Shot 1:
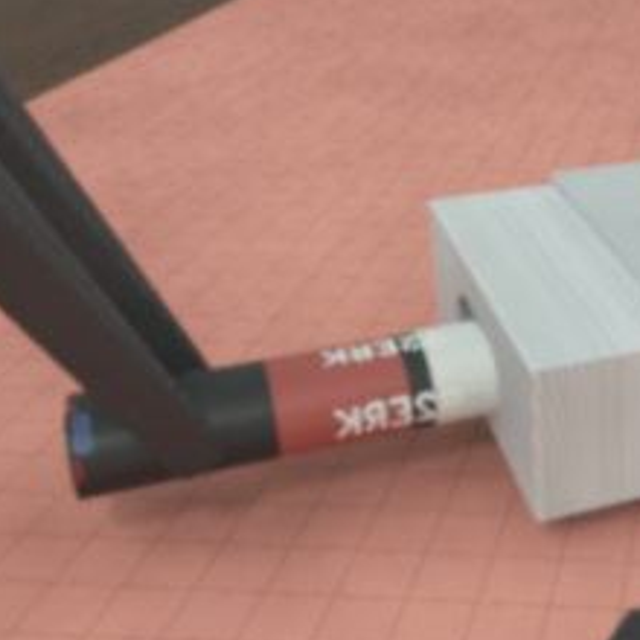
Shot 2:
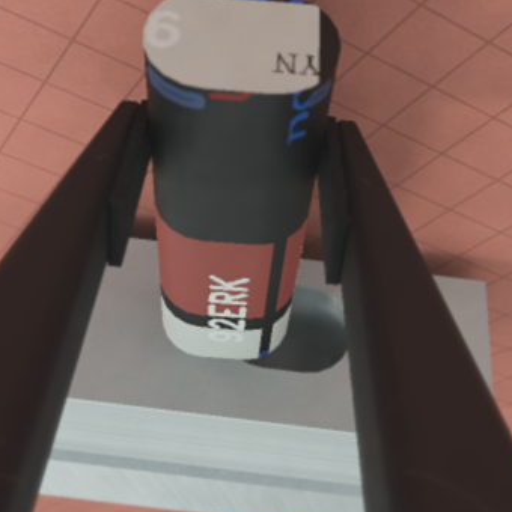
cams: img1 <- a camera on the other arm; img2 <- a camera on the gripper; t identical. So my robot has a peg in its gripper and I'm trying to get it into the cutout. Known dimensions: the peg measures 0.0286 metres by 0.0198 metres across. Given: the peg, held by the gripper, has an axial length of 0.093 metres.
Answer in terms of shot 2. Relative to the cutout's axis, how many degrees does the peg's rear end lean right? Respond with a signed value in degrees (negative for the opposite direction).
-1

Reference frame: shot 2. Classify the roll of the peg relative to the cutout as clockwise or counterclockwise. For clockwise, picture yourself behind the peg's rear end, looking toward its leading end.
counterclockwise

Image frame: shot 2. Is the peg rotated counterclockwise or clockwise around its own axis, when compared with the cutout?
counterclockwise
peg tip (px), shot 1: (483, 365)
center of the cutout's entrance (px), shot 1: (471, 339)
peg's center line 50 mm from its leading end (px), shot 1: (276, 406)
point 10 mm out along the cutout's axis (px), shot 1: (433, 346)
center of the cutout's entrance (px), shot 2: (286, 325)
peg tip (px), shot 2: (225, 316)
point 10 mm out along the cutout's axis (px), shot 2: (291, 306)
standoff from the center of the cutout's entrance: 0.4 mm
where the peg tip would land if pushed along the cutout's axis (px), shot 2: (225, 316)
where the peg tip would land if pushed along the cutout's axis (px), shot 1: (484, 365)
